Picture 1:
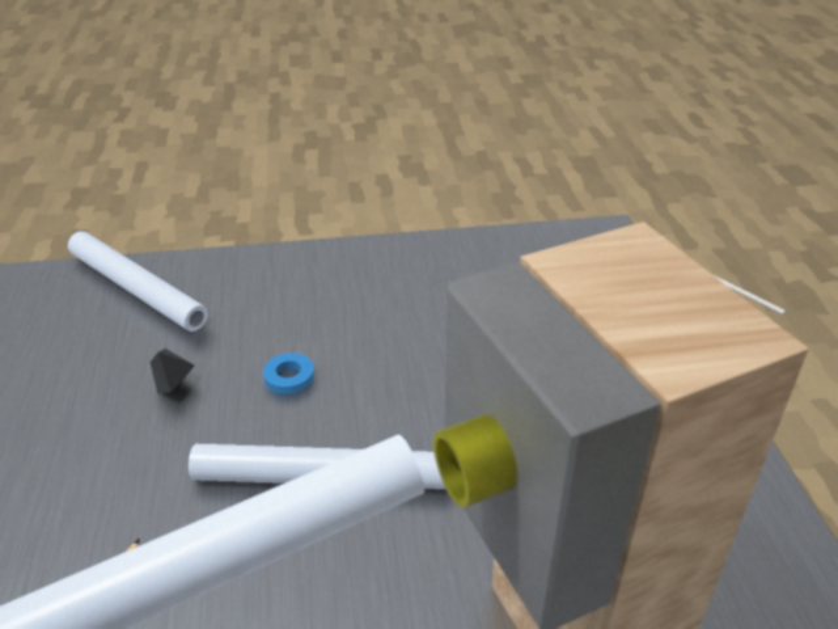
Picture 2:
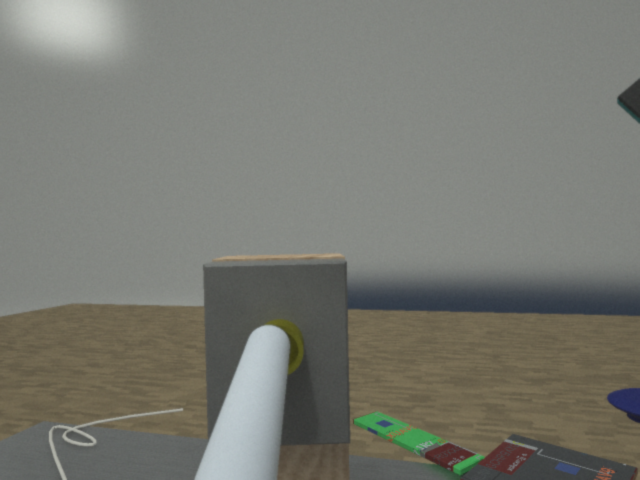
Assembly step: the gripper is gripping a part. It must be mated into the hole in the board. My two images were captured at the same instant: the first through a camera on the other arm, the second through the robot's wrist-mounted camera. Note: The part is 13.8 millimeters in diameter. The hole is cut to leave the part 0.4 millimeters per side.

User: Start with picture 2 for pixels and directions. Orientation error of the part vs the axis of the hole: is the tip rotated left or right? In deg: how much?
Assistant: left, 1°

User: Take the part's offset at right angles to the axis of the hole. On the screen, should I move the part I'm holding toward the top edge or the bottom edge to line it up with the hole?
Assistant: bottom

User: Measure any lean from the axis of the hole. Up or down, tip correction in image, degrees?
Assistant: Down 6°

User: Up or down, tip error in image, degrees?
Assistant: Up 6°

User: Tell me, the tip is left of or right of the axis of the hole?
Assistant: left
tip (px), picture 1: (410, 464)
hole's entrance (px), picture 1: (450, 469)
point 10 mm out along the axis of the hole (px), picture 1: (409, 484)
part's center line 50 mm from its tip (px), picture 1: (190, 561)
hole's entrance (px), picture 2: (277, 351)
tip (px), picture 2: (268, 346)
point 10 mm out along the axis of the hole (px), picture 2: (275, 359)
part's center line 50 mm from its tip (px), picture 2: (250, 422)
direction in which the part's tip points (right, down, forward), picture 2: [-0.04, -0.12, 0.99]
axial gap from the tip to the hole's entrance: 8.9 mm
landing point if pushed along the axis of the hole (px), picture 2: (270, 340)
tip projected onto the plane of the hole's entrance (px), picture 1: (446, 451)

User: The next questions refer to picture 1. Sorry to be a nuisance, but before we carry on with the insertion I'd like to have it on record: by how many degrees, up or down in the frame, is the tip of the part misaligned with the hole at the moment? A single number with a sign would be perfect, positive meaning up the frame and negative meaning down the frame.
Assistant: +4°

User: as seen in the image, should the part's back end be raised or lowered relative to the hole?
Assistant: it should be raised.

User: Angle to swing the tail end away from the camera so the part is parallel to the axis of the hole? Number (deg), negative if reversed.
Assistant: -4

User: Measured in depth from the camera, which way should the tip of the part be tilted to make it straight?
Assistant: Away from the camera
